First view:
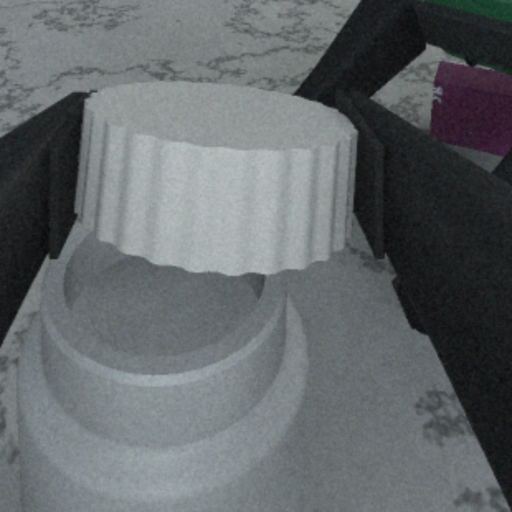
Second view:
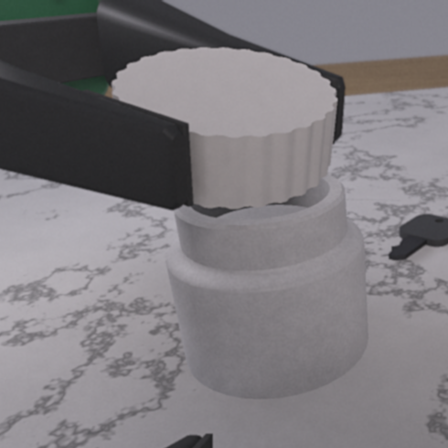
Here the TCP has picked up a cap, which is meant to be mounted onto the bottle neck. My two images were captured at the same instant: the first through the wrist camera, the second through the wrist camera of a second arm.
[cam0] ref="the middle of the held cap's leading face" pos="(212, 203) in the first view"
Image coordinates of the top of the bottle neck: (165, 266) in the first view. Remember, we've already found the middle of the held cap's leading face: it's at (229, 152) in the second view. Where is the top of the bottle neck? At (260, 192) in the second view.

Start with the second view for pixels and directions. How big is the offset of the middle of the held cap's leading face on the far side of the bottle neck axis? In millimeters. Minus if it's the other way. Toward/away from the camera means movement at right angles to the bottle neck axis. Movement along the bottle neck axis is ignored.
-5.9

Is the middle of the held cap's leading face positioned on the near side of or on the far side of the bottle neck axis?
near side

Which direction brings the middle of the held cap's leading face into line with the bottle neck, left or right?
right

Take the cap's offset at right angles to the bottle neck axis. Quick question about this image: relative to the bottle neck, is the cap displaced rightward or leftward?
It's displaced leftward.

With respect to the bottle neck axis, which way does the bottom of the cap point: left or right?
left

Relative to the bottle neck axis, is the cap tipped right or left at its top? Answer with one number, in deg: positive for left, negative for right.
-7

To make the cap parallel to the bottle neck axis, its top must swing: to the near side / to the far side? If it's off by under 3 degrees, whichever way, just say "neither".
far side

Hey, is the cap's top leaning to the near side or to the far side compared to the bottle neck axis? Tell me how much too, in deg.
near side, 13 degrees

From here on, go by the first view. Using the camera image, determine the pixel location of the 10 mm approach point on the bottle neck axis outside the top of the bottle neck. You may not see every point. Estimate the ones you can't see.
(165, 218)

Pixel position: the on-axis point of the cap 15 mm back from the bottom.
(219, 120)

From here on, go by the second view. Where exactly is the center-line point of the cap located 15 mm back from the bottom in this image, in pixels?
(229, 95)

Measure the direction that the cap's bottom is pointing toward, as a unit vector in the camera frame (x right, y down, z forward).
[-0.13, 0.79, 0.60]

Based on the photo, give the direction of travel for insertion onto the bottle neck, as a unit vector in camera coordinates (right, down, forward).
[0.04, 0.90, 0.44]

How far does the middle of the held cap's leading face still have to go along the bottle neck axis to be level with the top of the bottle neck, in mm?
13.5 mm

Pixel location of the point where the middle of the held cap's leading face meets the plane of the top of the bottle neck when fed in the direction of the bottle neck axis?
(236, 202)

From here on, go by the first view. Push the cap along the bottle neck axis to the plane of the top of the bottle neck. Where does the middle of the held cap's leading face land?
(211, 269)
